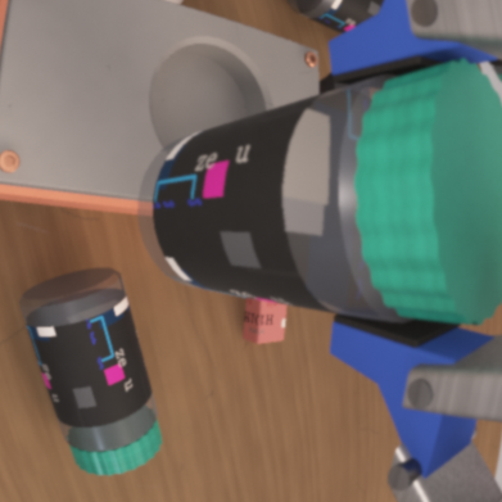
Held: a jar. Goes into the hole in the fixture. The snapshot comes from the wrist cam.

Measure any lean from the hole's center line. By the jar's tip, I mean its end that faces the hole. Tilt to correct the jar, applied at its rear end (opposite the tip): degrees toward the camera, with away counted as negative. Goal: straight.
3°

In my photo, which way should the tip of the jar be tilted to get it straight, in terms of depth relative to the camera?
Away from the camera

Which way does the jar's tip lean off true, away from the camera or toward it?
Toward

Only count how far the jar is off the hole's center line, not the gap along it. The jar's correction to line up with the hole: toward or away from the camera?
Away

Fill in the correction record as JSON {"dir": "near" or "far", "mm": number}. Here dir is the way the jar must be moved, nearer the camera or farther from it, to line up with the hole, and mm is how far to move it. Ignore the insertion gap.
{"dir": "far", "mm": 26}

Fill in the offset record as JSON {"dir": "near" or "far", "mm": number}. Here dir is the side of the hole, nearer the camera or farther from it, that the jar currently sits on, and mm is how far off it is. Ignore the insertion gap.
{"dir": "near", "mm": 26}

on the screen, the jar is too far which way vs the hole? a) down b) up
a

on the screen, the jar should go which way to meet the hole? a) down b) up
b

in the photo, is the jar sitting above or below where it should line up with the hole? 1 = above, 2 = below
2
